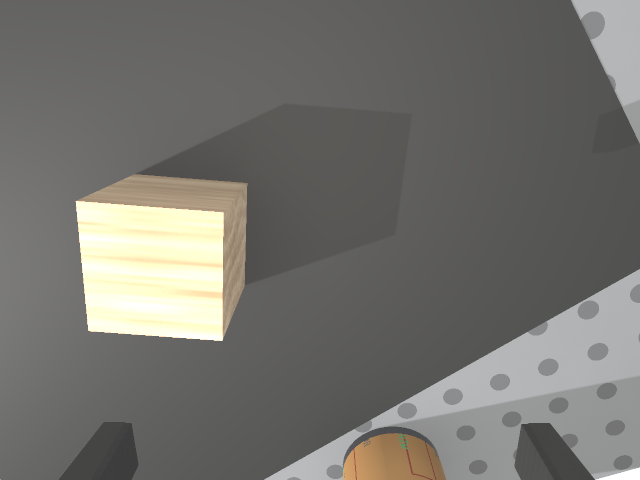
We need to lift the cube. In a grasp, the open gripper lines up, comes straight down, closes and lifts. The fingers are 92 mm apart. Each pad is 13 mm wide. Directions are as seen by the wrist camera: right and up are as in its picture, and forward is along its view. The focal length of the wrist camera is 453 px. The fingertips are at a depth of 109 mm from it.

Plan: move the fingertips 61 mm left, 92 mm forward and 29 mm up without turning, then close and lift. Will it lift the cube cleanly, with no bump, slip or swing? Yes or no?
Yes

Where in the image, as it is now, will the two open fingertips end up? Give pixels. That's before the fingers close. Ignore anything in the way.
[83, 285] and [289, 285]
